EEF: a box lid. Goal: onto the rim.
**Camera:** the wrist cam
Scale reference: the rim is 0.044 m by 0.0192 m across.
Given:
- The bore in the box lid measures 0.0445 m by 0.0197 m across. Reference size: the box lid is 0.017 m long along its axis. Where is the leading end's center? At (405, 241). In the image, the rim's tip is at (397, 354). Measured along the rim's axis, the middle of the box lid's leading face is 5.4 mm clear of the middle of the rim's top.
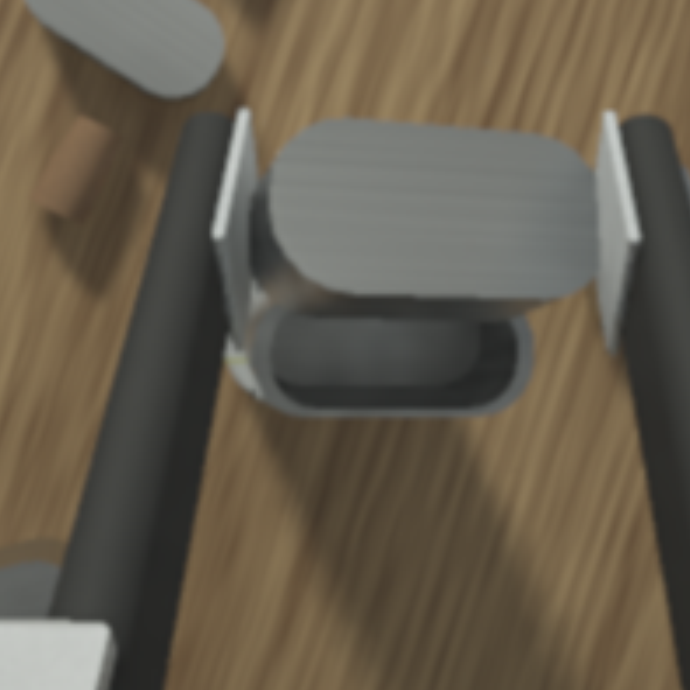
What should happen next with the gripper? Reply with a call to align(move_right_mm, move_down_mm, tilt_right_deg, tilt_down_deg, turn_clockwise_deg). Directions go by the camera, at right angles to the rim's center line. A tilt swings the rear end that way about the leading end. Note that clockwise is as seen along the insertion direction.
align(0.0, 17.4, -8, 17, 0)
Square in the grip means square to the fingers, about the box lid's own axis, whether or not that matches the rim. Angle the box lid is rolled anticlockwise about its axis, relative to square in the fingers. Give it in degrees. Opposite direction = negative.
+3.4
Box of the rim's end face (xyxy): [253, 289, 533, 417]
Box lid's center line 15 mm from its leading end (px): (441, 213)
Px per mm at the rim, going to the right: 6.4
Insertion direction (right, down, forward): [-0.21, 0.01, 0.98]
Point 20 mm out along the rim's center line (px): (428, 375)
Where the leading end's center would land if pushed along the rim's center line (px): (397, 239)
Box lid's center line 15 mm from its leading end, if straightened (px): (428, 246)
